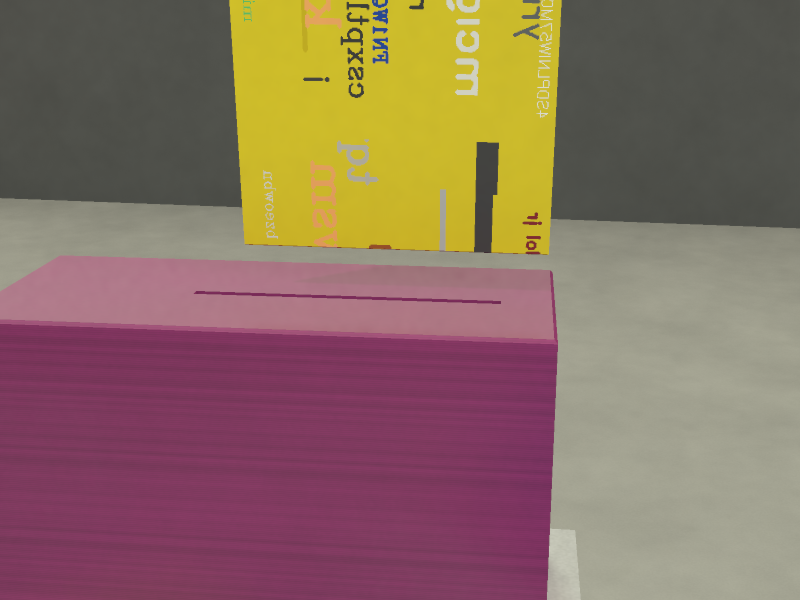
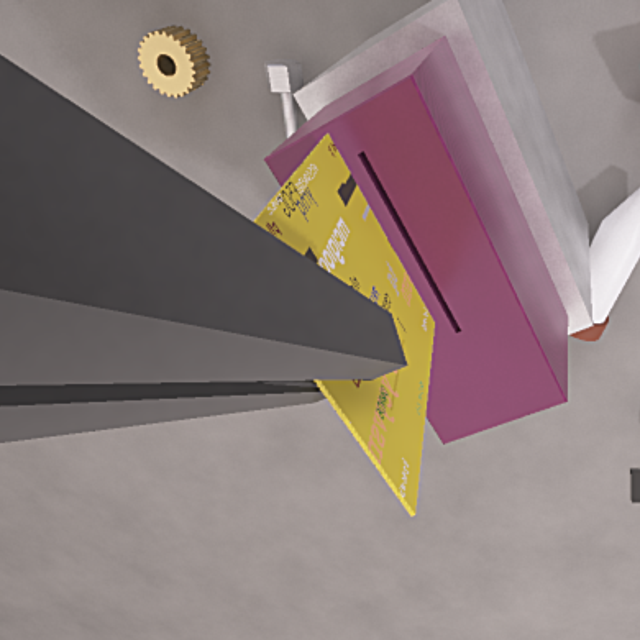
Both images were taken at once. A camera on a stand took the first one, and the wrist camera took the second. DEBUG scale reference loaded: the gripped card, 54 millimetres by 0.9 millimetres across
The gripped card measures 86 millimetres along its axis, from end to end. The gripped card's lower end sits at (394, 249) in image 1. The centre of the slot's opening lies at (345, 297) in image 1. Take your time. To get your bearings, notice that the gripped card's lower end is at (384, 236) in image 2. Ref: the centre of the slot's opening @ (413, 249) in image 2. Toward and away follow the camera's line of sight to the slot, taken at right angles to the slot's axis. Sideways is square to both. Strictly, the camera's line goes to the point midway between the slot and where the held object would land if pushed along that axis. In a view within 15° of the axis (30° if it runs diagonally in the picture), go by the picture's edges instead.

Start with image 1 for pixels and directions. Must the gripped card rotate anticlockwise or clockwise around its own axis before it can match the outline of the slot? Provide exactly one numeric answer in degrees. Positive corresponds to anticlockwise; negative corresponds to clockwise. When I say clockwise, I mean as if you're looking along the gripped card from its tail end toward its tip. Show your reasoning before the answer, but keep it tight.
Across its tip, its midline runs from (252, 244) to (540, 254)
Matched to the slot, that would run from (252, 244) to (540, 254)
So it's rolled about 0°
Answer: 0
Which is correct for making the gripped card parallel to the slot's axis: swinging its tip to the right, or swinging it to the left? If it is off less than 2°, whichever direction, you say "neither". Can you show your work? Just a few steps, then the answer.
Tip at (394, 249)
30 mm back along its center line: (393, 80)
If it were straight, that would be at (395, 76)
The difference has a component of 1.9 px to the left
At about 5.95 px/mm, that's 1.9 / 5.95 = 0.3 mm
Its tail end leans asin(0.3 / 30) = 1° that way, so its tip points to the right
Answer: neither
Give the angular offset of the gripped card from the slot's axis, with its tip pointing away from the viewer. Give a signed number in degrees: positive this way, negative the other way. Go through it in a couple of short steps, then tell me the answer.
Tip at (394, 249)
30 mm back along its center line: (393, 80)
If it were straight, that would be at (395, 76)
The difference has a component of 2.0 px toward the viewer
At about 0.55 px/mm, that's 2.0 / 0.55 = 3.6 mm
Its tail end leans asin(3.6 / 30) = 7° that way, so its tip points away from the viewer
Answer: 7
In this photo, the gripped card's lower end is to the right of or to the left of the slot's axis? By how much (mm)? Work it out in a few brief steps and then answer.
Tip at (394, 249), slot at (345, 297)
Gap along the axis ≈ 8.5 mm
Pushed straight in, it lands at (394, 295)
Its miss has a component of 49.0 px to the right
Scale that way ≈ 5.61 px/mm
Offset = 49.0 / 5.61 = 8.7 mm
Answer: Right, 8.7 mm
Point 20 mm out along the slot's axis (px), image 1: (344, 186)
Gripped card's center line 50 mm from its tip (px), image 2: (360, 313)
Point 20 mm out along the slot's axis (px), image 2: (400, 280)
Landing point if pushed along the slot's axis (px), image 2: (390, 224)
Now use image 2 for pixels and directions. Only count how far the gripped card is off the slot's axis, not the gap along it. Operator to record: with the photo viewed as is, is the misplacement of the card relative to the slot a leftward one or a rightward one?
Leftward
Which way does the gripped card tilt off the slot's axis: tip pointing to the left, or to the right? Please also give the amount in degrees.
Left, 4°
